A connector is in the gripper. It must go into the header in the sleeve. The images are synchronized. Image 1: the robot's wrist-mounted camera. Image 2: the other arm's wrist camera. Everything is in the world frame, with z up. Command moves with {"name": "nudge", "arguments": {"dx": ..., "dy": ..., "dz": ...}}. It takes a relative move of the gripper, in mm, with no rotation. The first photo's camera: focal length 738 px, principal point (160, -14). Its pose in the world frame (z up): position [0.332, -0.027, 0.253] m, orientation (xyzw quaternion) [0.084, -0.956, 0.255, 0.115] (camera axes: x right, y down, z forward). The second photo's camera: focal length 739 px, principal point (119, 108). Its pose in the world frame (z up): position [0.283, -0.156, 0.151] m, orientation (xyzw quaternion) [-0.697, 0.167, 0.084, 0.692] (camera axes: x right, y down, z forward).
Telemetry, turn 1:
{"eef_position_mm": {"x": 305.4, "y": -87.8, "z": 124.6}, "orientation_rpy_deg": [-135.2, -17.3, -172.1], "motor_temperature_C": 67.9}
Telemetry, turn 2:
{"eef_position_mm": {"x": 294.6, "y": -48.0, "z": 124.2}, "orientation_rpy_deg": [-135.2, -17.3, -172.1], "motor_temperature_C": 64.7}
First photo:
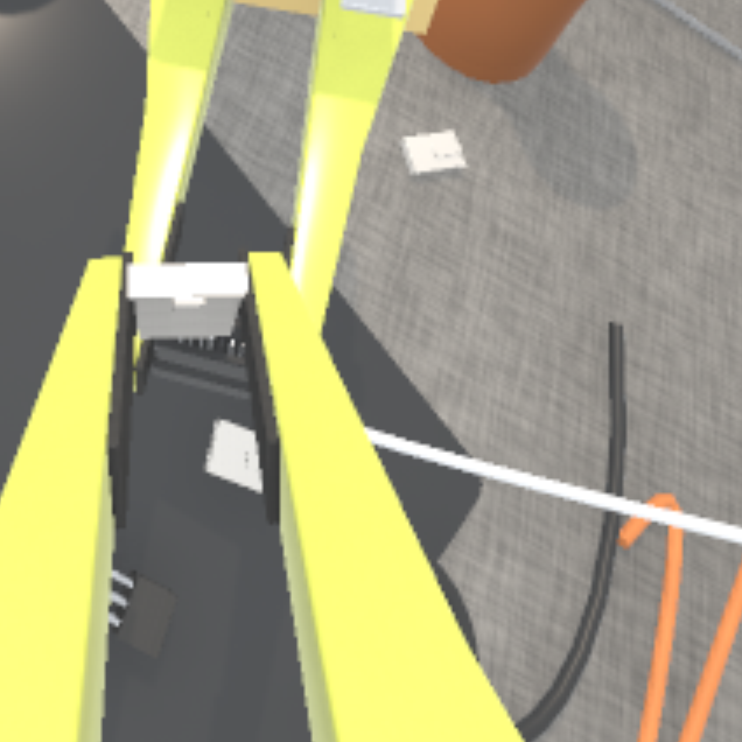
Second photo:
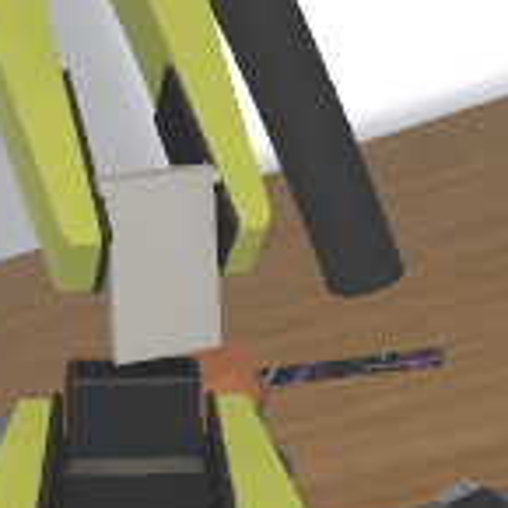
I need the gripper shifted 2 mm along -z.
{"name": "nudge", "arguments": {"dx": 0.0, "dy": 0.0, "dz": -2.0}}
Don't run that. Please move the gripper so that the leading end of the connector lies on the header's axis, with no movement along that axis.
{"name": "nudge", "arguments": {"dx": -4.9, "dy": 0.6, "dz": 1.7}}
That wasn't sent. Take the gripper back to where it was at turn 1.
{"name": "nudge", "arguments": {"dx": 10.8, "dy": -39.8, "dz": 0.4}}
